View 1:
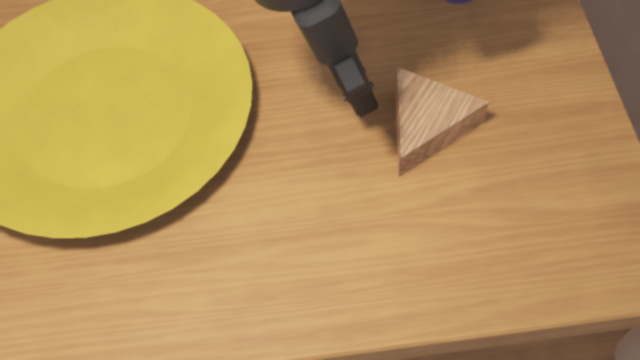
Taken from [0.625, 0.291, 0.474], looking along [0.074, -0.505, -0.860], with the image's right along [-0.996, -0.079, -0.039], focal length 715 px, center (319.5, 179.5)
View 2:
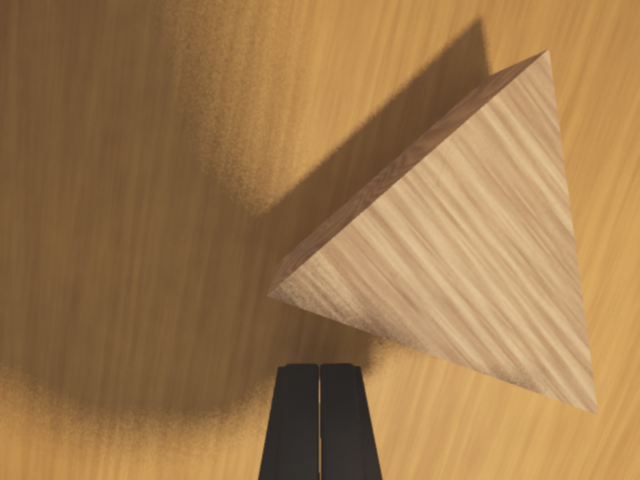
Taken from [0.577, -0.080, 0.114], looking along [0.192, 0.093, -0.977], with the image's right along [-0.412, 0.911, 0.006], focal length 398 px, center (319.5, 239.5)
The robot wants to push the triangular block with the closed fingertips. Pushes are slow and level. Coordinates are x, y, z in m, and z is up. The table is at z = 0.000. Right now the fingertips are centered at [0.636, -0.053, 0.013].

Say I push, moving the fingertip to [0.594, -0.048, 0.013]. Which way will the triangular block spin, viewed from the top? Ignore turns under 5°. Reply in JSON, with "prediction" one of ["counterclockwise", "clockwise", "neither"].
{"prediction": "clockwise"}
